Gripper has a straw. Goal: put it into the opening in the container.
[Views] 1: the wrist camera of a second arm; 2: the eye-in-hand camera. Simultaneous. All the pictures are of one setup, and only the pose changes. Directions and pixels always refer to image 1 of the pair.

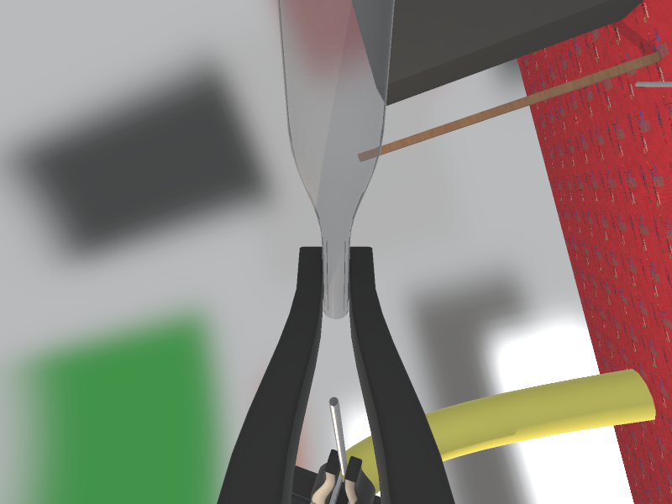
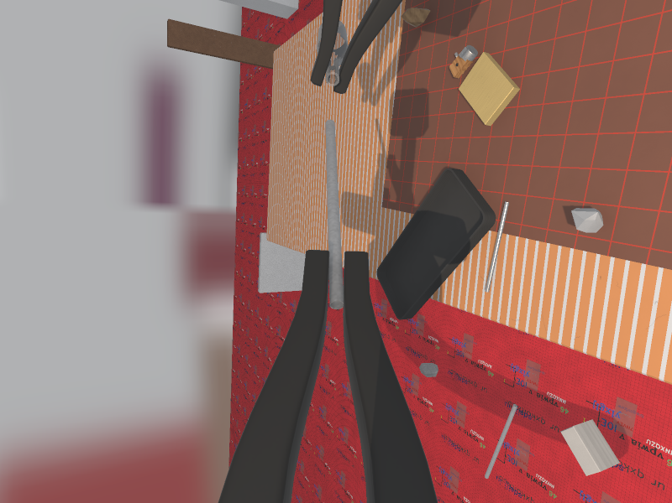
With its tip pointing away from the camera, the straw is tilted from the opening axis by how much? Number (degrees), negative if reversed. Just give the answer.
-6
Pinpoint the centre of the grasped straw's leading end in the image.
(333, 401)
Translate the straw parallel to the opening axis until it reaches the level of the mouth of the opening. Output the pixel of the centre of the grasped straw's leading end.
(333, 307)

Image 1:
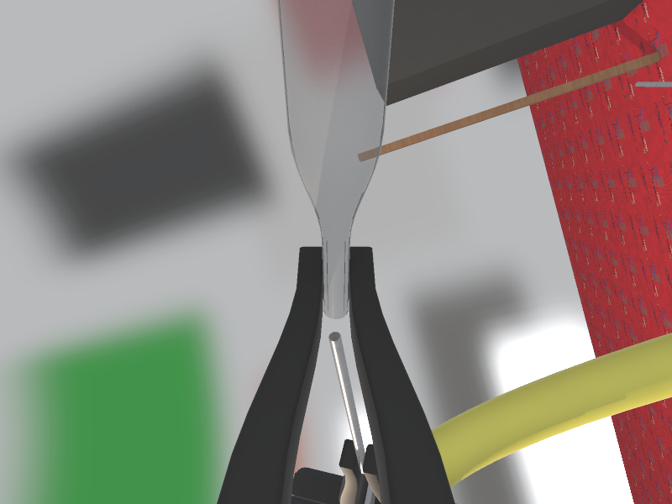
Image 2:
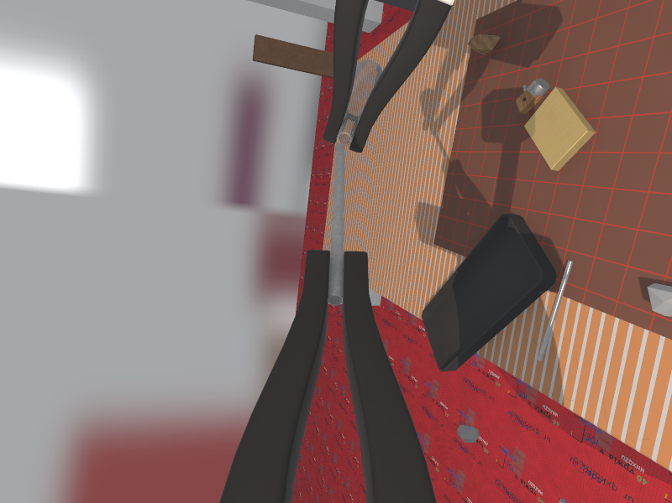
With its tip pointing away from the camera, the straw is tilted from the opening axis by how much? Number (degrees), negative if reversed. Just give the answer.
3
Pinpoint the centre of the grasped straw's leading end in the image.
(334, 336)
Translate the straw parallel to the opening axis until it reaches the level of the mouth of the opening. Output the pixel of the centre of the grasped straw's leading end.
(334, 313)

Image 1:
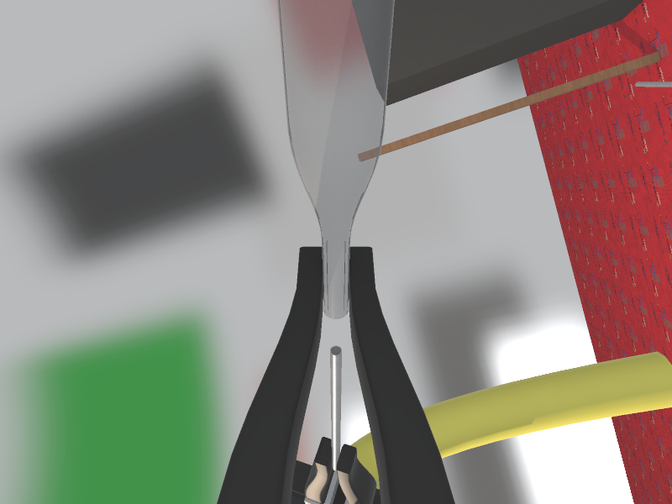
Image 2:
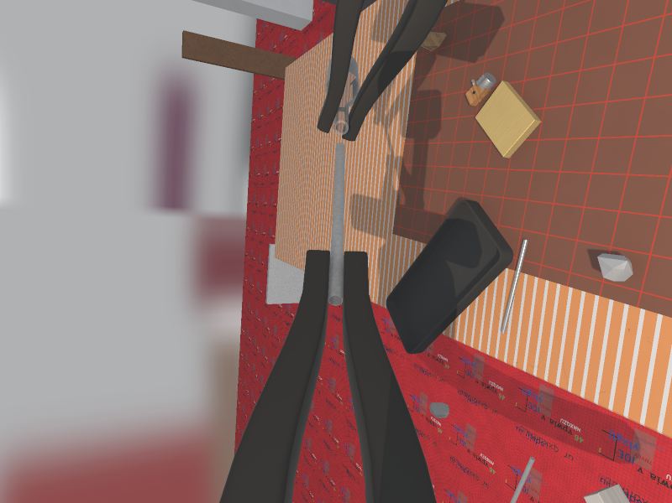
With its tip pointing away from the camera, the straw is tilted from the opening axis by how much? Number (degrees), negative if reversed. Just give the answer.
0
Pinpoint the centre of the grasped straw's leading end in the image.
(336, 350)
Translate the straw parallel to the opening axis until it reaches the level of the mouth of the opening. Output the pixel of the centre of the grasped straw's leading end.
(336, 309)

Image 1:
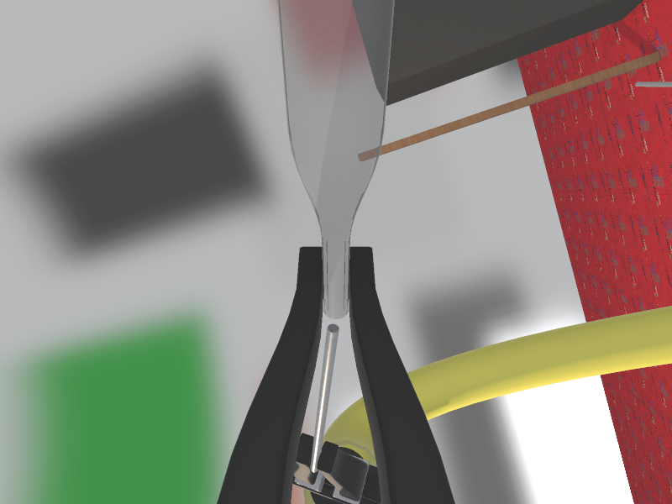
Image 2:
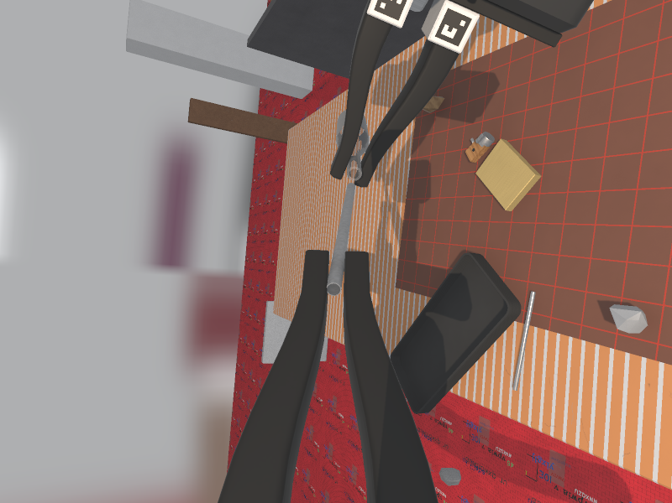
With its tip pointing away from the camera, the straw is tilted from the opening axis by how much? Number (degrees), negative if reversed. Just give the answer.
4
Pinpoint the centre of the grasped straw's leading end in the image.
(333, 328)
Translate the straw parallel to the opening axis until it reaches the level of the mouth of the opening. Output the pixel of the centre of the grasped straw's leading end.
(333, 303)
